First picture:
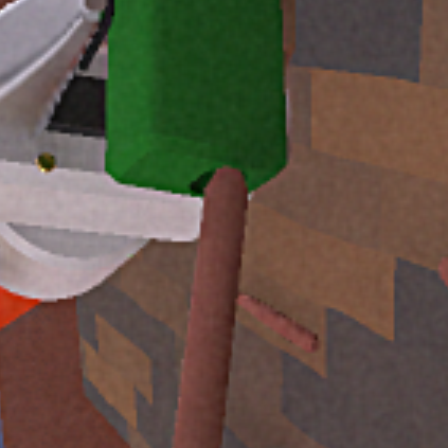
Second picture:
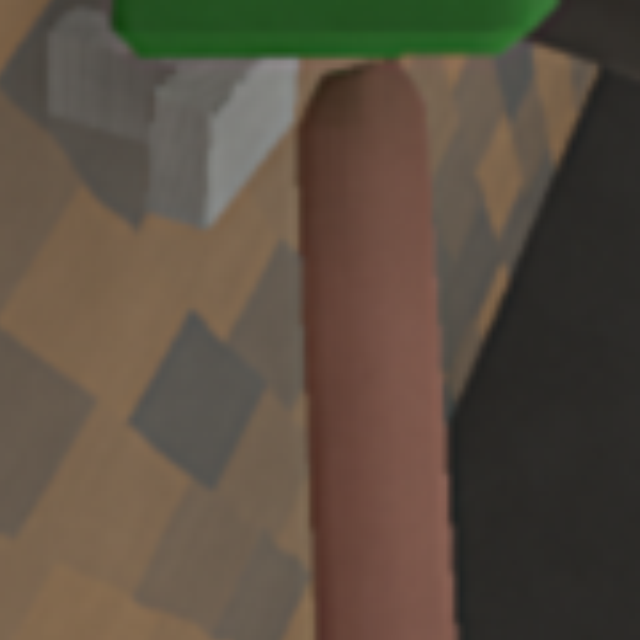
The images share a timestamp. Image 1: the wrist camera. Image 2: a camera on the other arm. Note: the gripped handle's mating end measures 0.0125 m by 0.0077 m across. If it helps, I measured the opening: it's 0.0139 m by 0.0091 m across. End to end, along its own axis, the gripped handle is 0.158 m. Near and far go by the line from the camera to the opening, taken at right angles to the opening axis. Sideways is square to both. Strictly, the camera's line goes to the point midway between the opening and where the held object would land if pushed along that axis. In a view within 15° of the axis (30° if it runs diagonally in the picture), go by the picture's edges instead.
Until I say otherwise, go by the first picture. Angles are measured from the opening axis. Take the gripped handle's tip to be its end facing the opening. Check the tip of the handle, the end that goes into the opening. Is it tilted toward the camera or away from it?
Away from it
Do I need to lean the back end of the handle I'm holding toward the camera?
No.
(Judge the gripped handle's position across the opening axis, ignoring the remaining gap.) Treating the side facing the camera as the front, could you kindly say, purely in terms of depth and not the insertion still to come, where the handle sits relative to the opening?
In front of it
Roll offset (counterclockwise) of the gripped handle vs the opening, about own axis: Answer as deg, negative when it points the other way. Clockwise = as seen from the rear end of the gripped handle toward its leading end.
22.3
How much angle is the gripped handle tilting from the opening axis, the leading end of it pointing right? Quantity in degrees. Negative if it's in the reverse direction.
7.0
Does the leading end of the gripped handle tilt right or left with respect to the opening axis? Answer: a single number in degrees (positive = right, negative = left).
7.0
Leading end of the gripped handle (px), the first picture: (228, 176)
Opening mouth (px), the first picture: (217, 182)
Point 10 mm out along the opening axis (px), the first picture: (218, 231)
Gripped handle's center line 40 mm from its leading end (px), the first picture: (202, 392)
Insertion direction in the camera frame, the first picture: [0.00, -0.95, 0.30]
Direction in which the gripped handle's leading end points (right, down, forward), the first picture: [0.12, -0.93, 0.35]
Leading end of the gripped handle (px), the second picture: (360, 67)
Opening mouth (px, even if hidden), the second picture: (285, 43)
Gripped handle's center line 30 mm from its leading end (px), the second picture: (377, 437)
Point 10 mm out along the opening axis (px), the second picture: (272, 174)
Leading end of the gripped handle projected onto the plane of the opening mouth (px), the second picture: (364, 27)
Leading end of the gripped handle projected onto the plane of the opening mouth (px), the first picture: (227, 159)
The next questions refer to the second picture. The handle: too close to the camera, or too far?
Too far
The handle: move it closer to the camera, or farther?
Closer
